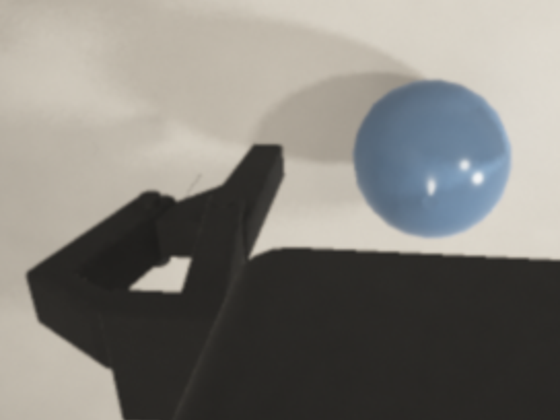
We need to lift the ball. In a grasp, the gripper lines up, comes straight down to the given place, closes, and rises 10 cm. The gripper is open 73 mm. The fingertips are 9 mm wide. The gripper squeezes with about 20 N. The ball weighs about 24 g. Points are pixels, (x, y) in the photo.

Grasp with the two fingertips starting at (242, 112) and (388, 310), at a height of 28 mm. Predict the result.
The fingers miss it, and close on air.
